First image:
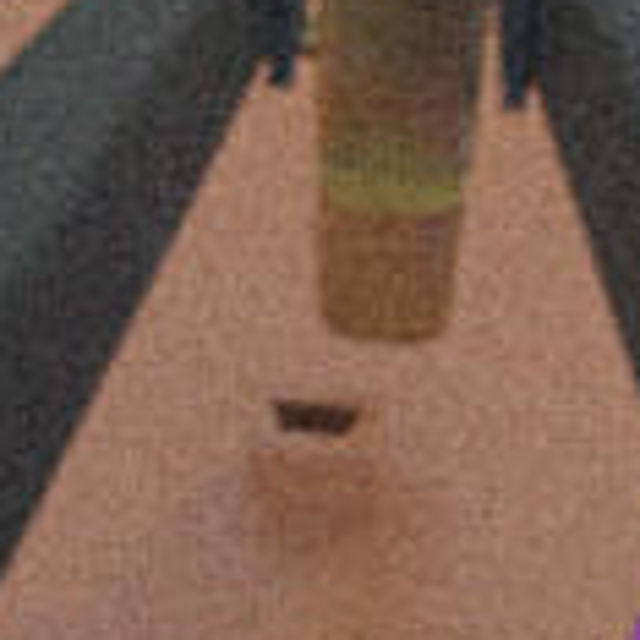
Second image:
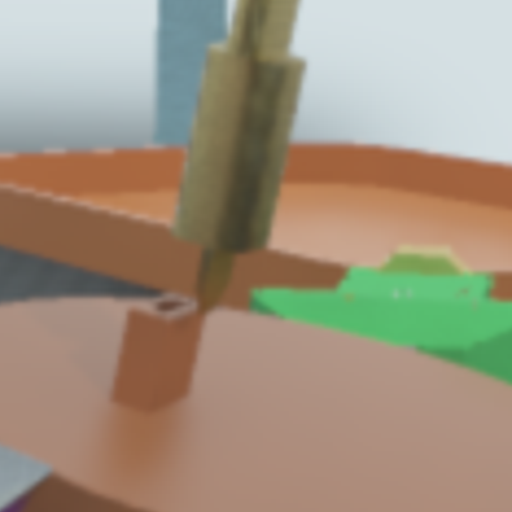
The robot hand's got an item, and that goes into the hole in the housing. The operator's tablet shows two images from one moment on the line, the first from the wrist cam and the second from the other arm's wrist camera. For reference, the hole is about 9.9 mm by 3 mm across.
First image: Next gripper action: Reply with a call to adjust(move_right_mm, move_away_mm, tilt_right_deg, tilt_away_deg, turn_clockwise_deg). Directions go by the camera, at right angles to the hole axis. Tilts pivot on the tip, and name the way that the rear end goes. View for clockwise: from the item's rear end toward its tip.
adjust(-6.3, -7.5, 0, 0, 0)
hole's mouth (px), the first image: (314,418)
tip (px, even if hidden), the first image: (381,338)
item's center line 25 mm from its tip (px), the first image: (389,209)
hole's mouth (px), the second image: (169,305)
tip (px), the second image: (204,312)
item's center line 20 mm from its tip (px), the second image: (234,165)
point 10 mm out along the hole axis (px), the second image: (183,234)
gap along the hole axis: 2.1 mm
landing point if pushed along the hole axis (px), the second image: (201,327)
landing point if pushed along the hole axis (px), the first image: (380,348)
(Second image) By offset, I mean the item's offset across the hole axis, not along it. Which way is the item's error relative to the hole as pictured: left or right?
Right
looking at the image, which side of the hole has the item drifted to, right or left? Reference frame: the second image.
right
